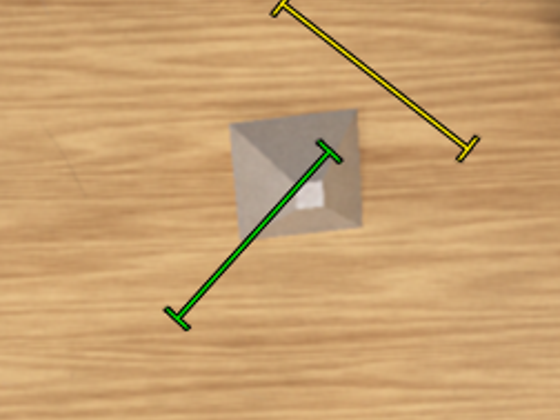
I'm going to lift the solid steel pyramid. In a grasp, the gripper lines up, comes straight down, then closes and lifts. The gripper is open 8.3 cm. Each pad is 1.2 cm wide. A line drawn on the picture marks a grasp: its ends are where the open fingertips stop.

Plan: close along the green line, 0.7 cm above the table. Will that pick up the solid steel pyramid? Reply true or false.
false
